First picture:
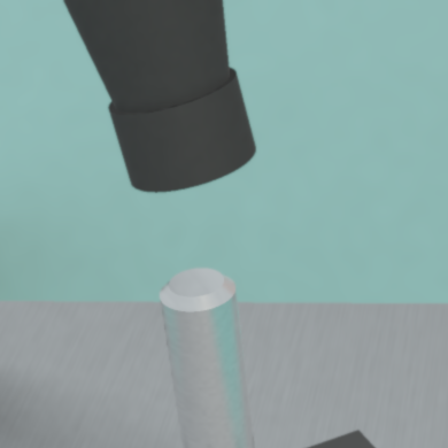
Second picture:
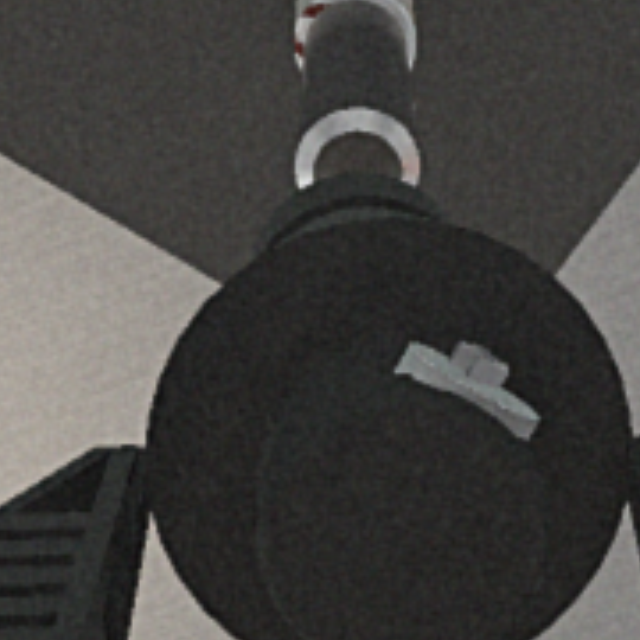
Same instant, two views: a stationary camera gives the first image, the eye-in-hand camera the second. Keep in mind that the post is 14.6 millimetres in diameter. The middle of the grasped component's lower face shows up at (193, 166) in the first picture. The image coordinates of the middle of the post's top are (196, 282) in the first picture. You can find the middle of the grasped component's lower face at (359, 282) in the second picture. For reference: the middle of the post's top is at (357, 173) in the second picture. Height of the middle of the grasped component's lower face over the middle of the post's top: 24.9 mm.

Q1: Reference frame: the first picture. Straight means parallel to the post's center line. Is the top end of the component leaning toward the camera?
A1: No
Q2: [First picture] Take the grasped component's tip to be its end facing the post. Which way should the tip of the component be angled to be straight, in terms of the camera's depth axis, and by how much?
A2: Away from the camera, 8°
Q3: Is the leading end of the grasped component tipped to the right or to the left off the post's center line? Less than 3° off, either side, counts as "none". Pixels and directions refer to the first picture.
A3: Right
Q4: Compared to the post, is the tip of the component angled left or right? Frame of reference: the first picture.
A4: Right.
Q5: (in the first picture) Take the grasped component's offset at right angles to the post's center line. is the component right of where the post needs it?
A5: yes
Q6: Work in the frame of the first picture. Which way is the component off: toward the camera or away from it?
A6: Toward the camera, 1.8 mm.
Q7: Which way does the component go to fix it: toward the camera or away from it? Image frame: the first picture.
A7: Away from the camera, 1.8 mm.
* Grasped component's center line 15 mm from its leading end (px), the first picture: (171, 87)
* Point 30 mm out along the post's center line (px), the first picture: (176, 138)
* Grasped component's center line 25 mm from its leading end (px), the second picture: (369, 341)
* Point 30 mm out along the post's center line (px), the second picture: (359, 276)
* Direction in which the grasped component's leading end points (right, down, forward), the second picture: [-0.07, -0.16, 0.98]
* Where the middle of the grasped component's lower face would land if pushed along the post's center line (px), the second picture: (357, 196)
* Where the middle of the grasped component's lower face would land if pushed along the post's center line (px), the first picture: (208, 285)
